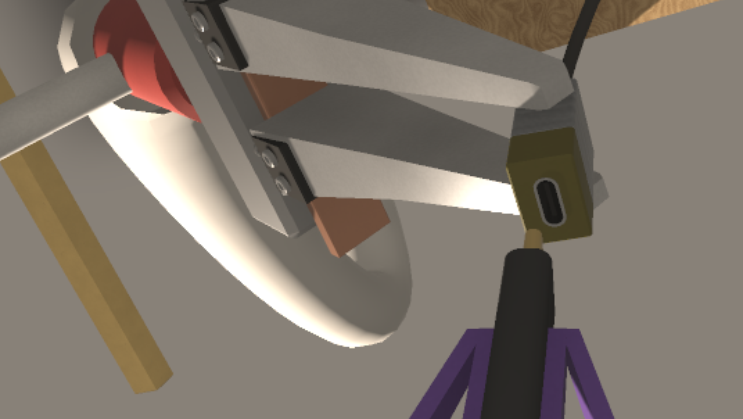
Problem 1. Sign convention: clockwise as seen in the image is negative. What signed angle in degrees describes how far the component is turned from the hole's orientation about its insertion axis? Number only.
-10
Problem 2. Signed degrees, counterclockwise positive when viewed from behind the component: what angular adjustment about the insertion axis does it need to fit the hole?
+10
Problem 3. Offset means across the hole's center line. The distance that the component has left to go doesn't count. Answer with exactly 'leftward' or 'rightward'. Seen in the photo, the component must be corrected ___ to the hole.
rightward
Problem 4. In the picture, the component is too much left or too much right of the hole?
Too much left
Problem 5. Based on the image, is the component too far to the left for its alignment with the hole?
Yes
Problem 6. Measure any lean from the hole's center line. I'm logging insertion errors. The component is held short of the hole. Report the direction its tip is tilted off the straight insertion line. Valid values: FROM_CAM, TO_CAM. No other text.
TO_CAM
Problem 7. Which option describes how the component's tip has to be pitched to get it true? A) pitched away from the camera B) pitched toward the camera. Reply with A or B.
A
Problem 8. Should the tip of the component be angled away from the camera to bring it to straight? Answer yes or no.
yes
